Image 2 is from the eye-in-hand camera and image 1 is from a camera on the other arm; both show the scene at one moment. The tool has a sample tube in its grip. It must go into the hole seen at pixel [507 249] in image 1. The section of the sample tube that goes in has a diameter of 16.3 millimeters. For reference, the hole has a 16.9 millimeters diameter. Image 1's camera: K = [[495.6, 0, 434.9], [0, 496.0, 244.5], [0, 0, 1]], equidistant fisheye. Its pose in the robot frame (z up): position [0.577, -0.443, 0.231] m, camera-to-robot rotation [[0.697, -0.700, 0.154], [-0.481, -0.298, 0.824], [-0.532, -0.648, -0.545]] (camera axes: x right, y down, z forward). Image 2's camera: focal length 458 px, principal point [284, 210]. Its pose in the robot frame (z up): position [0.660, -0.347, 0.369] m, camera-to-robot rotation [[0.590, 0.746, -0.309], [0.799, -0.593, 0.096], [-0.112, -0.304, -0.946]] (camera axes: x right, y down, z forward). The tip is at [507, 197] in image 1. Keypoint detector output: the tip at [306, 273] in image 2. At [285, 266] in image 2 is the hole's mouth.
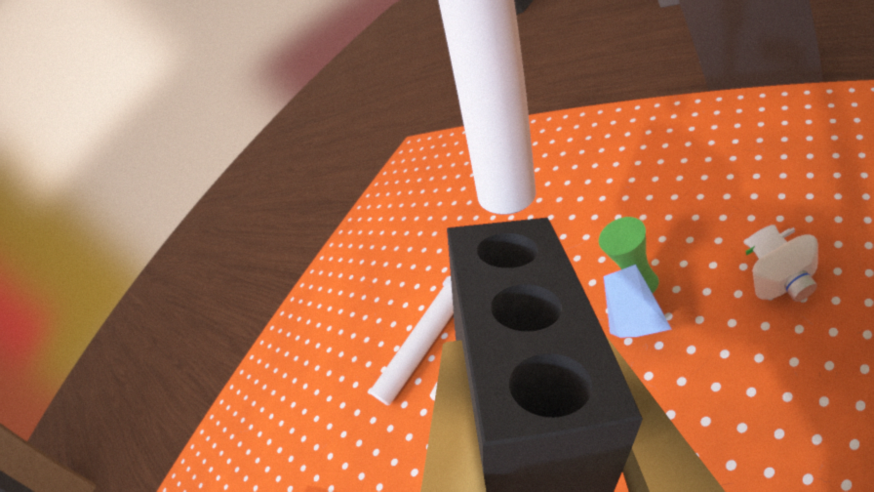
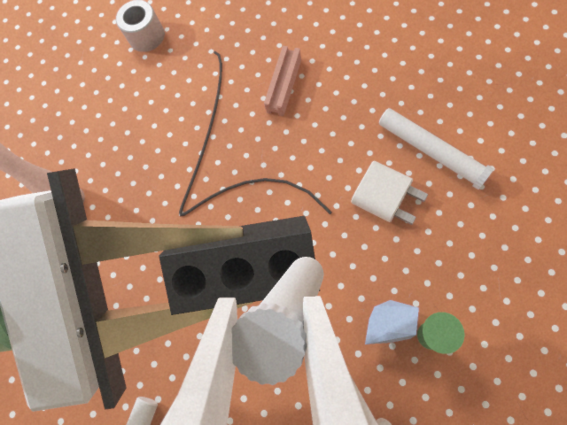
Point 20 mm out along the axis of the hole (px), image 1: [507, 184]
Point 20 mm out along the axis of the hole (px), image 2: [286, 278]
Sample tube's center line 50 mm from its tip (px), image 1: [481, 26]
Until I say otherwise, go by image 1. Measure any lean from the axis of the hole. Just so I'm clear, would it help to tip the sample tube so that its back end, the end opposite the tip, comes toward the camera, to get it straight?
No
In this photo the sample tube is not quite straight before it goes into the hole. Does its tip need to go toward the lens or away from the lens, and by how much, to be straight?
Toward the lens, 11°
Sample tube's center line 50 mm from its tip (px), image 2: [292, 300]
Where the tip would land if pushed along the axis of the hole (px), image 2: [305, 267]
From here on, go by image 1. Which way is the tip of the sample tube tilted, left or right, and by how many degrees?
Right, 6 degrees
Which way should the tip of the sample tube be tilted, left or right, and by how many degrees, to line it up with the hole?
Left, 6 degrees
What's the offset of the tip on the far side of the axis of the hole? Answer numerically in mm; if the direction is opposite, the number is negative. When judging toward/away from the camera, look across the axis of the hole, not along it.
10
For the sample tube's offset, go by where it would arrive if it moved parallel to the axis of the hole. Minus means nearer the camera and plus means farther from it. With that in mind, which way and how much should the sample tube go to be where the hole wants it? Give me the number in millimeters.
-10 mm
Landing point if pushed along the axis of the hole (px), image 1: [507, 230]
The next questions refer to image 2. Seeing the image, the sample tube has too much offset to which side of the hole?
The right
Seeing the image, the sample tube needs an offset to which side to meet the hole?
The left
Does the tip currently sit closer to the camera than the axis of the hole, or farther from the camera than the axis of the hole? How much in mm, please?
Farther, 2 mm
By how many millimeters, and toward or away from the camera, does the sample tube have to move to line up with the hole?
2 mm toward the camera.
